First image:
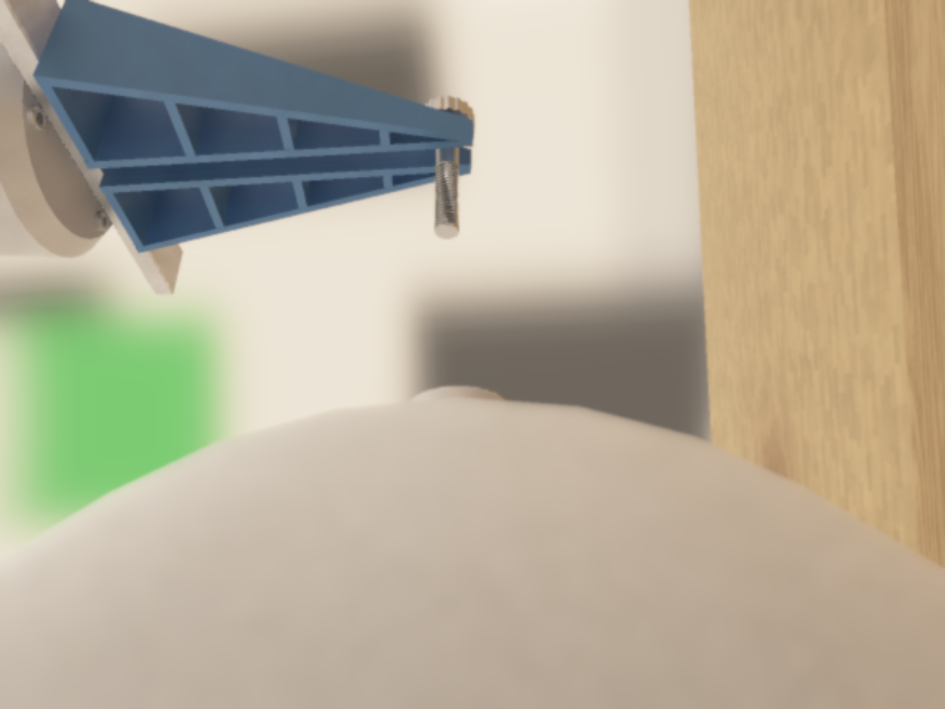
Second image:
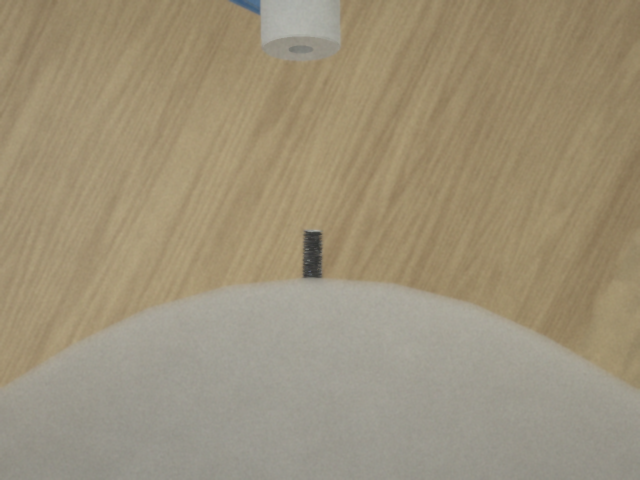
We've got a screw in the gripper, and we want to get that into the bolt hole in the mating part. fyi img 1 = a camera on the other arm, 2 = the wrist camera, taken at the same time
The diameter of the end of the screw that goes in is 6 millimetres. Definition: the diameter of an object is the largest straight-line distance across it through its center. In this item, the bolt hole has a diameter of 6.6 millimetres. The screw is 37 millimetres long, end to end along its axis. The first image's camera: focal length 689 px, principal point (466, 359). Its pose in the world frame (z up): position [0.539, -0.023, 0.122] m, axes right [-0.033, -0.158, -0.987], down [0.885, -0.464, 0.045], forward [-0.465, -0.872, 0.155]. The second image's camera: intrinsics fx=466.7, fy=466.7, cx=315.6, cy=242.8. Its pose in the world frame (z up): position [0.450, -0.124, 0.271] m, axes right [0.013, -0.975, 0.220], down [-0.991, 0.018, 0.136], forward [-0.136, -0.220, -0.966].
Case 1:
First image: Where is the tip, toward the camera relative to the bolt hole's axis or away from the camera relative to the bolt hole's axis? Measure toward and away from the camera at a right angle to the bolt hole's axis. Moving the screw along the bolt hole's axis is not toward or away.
away
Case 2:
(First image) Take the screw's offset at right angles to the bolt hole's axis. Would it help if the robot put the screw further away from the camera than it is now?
No
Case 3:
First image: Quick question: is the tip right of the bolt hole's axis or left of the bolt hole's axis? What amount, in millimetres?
left, 2 mm
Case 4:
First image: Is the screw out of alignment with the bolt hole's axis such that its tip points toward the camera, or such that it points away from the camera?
away
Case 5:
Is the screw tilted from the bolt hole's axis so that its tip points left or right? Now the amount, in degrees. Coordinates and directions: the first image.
left, 0.2 degrees
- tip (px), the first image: (446, 232)
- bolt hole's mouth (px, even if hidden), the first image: (457, 408)
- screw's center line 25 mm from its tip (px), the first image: (447, 152)
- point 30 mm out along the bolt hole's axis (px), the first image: (456, 284)
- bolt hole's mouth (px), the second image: (301, 49)
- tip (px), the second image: (313, 229)
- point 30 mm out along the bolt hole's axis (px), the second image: (302, 166)
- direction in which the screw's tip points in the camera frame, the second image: [0.02, -1.00, -0.09]
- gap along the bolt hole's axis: 47 mm
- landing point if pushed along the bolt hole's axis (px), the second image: (310, 46)
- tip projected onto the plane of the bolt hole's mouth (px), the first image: (446, 413)
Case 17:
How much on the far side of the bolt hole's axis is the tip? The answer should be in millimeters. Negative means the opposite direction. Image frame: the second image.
-2
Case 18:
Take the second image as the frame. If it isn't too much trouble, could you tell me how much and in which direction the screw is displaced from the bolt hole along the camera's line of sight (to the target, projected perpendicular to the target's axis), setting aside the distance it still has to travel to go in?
2 mm toward the camera
